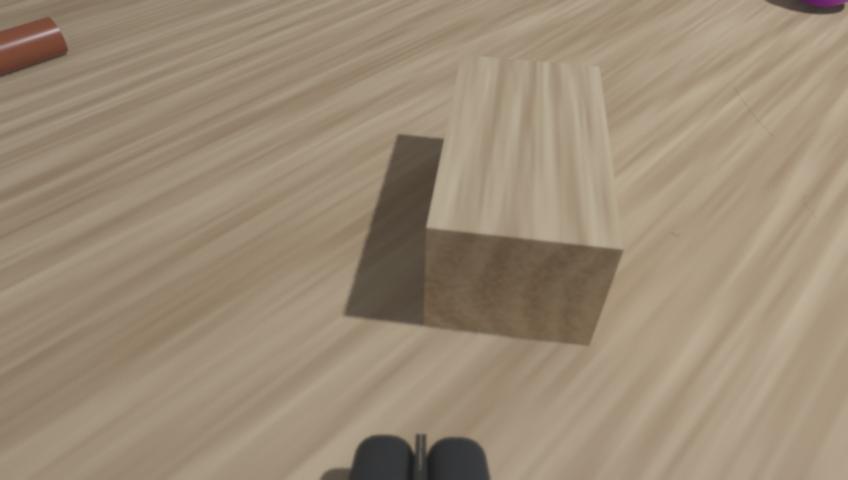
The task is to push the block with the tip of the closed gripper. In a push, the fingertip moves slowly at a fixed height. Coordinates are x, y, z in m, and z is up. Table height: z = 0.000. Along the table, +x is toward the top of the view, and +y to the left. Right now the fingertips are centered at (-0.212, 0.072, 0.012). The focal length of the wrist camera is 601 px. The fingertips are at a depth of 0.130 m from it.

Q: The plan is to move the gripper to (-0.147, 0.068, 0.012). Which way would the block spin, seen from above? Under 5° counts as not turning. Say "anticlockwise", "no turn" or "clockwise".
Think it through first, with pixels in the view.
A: The push goes from (420, 458) to (433, 245).
In the view, it goes mostly up.
The center of mass is at (518, 185). Projected to the push's height, it's at (515, 202).
The push's line passes left of the center of mass.
Pushing up, left of the center of mass, turns it clockwise.
Answer: clockwise
